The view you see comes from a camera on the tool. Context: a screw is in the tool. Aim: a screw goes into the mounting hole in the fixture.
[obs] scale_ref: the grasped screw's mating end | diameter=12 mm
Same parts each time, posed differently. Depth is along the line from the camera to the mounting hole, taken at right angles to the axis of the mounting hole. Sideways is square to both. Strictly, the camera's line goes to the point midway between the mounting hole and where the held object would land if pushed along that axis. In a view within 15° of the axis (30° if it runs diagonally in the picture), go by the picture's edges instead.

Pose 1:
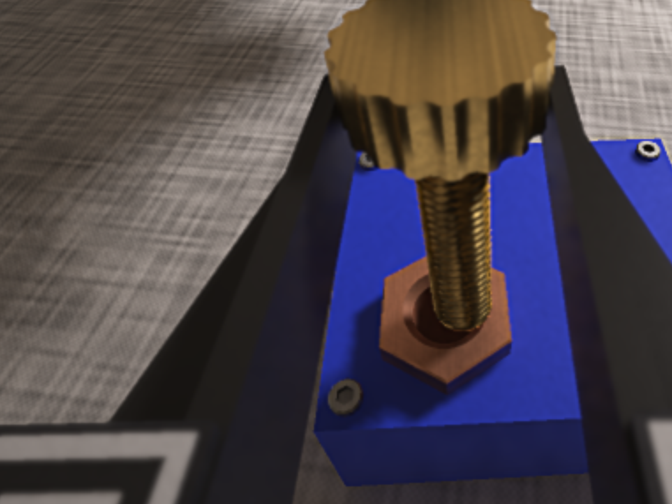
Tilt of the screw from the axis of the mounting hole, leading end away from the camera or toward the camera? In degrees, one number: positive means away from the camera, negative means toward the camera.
-3

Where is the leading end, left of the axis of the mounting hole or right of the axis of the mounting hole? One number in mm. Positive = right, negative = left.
4

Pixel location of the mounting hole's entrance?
[445, 307]

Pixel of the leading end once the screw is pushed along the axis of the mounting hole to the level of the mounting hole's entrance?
[463, 306]

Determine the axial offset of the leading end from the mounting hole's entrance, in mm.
1 mm

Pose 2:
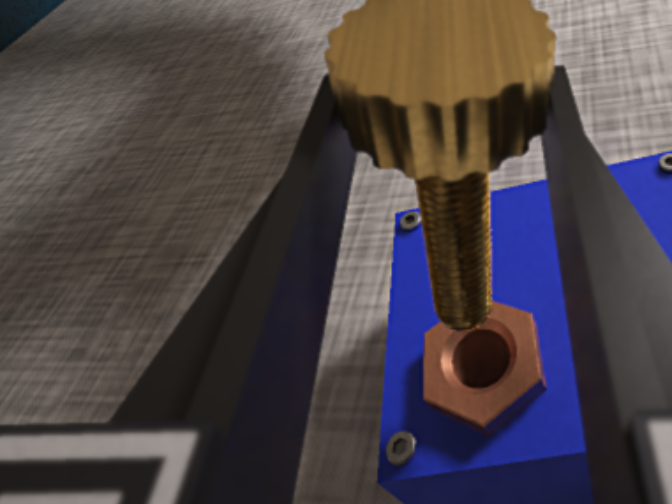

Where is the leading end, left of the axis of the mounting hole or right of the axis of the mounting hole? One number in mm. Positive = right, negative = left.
2

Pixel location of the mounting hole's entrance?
[478, 354]

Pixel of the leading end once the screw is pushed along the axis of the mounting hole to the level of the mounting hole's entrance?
[484, 343]

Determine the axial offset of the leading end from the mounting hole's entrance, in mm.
17 mm

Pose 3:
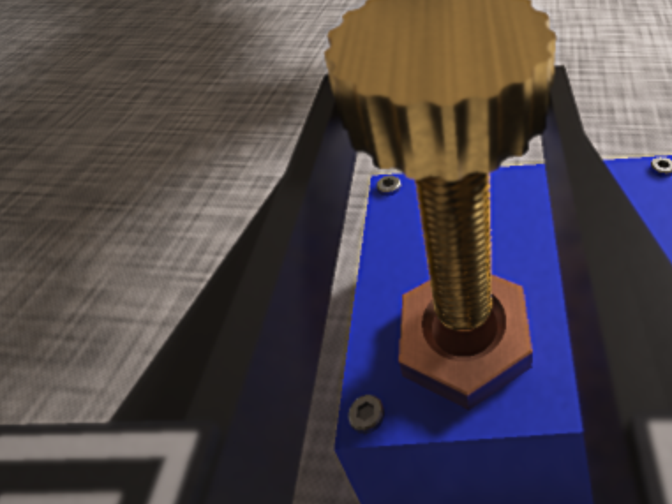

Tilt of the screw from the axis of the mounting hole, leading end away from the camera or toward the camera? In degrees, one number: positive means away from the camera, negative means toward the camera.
3

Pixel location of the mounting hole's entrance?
[464, 320]

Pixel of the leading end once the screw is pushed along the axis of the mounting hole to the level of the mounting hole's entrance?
[463, 311]

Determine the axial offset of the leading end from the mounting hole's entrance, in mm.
2 mm

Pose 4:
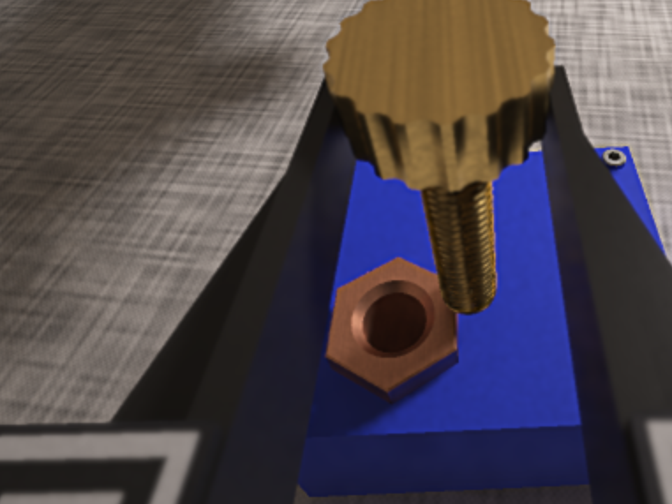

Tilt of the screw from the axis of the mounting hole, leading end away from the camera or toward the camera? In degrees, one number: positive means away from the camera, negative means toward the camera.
3

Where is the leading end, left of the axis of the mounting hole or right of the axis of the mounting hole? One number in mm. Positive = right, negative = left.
16

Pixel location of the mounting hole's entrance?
[393, 316]

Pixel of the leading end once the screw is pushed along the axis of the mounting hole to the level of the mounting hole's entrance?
[469, 294]

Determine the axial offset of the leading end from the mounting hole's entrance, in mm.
2 mm

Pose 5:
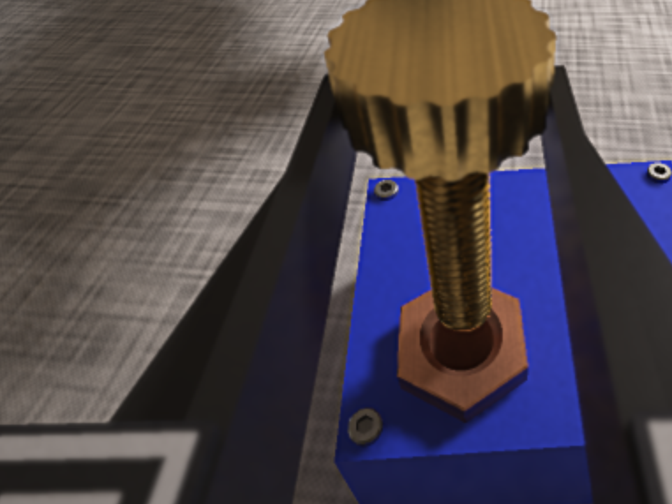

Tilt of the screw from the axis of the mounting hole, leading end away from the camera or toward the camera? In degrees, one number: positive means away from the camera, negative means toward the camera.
0

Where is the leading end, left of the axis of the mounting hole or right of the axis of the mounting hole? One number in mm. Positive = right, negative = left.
1

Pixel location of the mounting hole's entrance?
[461, 334]

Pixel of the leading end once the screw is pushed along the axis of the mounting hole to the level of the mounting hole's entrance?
[464, 320]

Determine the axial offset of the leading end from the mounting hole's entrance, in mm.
6 mm

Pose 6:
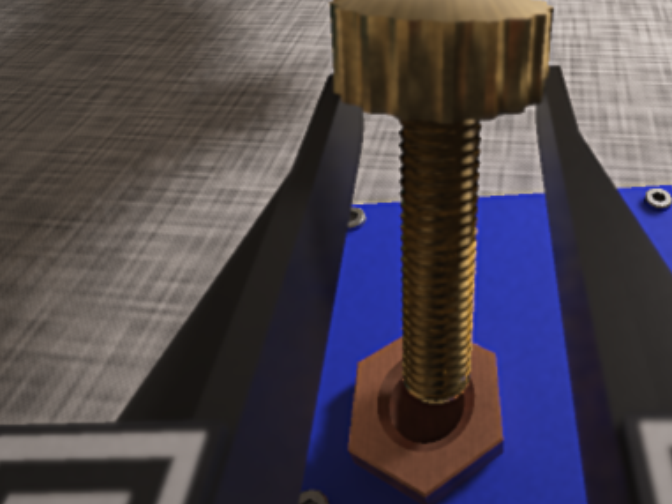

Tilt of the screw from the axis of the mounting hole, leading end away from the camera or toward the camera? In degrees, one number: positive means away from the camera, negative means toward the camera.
-18

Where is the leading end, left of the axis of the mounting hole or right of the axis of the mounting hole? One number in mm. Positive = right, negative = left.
2

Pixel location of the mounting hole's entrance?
[426, 398]

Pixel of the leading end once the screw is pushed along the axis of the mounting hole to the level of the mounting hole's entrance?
[438, 387]

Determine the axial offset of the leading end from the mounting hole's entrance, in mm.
4 mm

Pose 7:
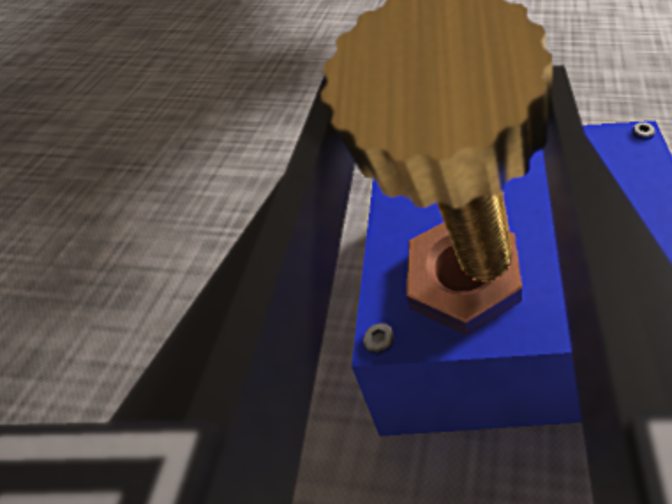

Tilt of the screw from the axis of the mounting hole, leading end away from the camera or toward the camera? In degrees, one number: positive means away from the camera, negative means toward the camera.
13

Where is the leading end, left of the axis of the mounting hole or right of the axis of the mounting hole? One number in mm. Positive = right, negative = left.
5

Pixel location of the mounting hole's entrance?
[462, 261]

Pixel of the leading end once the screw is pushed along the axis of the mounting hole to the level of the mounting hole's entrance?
[486, 273]

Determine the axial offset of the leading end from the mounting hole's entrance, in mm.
6 mm

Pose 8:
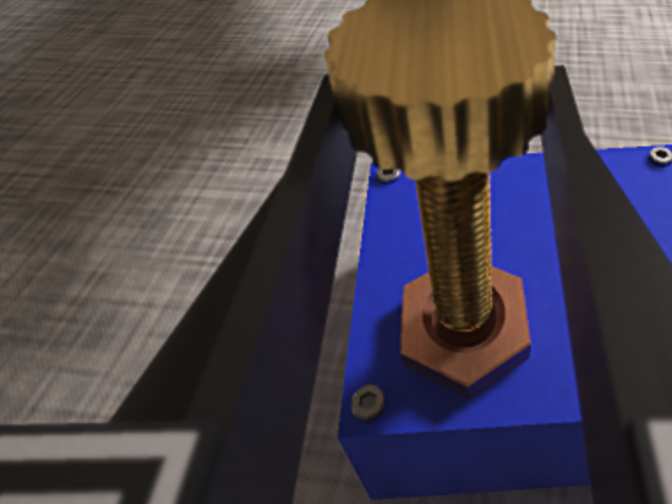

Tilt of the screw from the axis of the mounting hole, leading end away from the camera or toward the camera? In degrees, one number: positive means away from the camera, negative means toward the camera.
0

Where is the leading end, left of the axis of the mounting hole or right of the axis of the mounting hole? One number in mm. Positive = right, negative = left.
0

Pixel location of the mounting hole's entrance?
[463, 312]

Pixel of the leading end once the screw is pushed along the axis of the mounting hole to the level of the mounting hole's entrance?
[463, 312]

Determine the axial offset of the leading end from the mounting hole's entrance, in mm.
3 mm
